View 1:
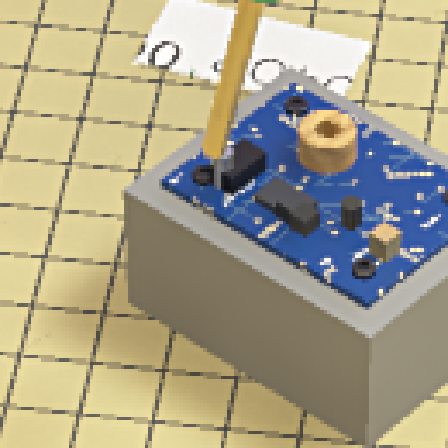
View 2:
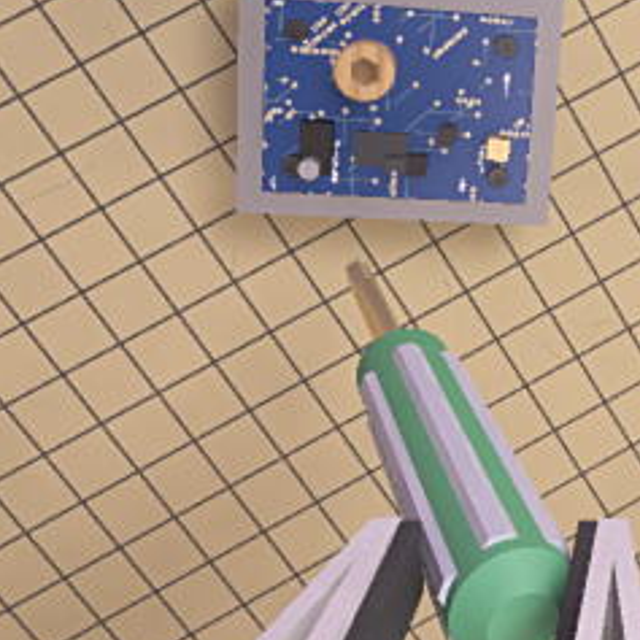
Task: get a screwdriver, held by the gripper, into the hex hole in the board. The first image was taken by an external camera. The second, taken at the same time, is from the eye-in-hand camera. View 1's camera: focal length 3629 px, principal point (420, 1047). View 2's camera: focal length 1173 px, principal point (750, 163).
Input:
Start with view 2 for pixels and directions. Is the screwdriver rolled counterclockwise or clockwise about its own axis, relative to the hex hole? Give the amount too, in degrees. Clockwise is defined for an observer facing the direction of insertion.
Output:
counterclockwise, 5°
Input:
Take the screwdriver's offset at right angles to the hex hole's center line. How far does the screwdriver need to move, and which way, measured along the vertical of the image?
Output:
31.9 mm toward the top
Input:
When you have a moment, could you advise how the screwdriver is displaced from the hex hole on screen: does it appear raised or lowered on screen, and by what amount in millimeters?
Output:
Lowered, 31.9 mm
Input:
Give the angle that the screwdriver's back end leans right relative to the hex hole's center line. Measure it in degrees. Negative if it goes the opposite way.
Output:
+14
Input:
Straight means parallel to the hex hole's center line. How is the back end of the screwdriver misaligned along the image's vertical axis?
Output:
Tilted down
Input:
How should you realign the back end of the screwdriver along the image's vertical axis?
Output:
Tilt it up
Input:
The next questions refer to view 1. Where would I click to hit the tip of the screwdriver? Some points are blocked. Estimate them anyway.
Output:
(213, 150)
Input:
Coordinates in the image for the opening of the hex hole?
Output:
(327, 127)
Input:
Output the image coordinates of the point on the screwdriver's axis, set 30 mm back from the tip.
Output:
(244, 29)
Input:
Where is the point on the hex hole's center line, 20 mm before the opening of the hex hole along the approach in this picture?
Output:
(328, 35)
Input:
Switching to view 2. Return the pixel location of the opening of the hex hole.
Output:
(363, 73)
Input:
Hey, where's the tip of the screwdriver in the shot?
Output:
(357, 270)
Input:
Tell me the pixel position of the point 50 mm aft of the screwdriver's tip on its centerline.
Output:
(413, 391)
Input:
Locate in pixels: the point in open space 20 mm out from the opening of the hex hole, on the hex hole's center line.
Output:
(351, 93)
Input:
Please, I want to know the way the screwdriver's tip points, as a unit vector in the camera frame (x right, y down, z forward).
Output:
[-0.44, -0.25, 0.86]
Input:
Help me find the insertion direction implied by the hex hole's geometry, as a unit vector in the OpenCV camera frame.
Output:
[-0.21, -0.24, 0.95]
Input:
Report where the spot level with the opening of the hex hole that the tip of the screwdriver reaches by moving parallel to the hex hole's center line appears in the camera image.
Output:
(366, 243)
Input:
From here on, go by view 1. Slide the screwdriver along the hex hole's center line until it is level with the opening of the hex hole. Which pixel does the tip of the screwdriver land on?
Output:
(214, 221)
